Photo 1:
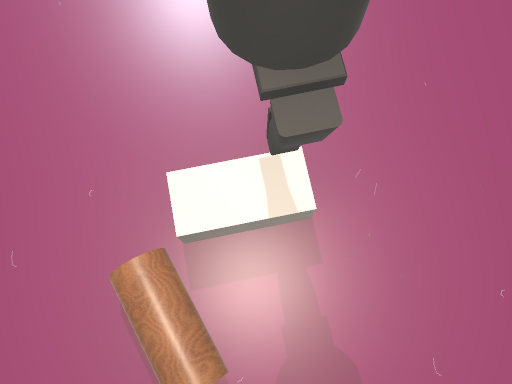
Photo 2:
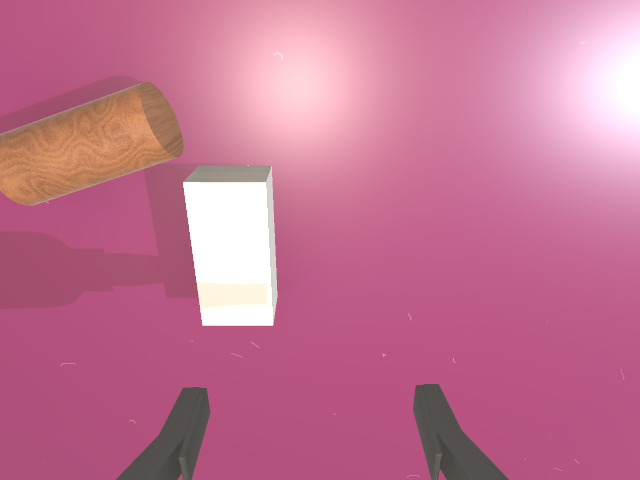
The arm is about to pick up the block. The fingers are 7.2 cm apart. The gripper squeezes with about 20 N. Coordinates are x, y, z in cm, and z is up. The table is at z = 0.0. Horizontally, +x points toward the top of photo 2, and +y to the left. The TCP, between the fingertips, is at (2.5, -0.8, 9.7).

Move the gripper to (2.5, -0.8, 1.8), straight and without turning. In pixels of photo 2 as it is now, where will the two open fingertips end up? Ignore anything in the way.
(243, 283) and (381, 282)

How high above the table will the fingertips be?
1.8 cm

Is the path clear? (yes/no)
no
